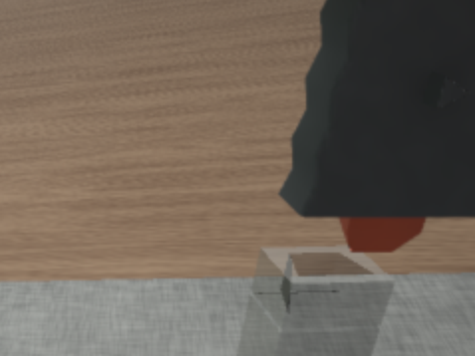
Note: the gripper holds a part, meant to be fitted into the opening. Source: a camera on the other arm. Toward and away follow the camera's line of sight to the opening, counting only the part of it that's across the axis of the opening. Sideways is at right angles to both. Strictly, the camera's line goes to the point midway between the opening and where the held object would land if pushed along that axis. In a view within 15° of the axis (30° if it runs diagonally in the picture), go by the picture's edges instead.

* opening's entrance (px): (325, 263)
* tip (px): (365, 247)
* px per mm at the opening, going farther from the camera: 3.7
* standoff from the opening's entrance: 0.54 cm
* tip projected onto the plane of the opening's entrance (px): (354, 285)
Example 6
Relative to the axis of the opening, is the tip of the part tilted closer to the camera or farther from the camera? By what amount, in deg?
0°
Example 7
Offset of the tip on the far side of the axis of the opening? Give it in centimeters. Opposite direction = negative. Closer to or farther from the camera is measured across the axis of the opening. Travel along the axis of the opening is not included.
-0.33
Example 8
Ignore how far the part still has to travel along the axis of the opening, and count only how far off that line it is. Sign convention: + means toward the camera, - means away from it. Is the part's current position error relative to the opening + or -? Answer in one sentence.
The error is +.
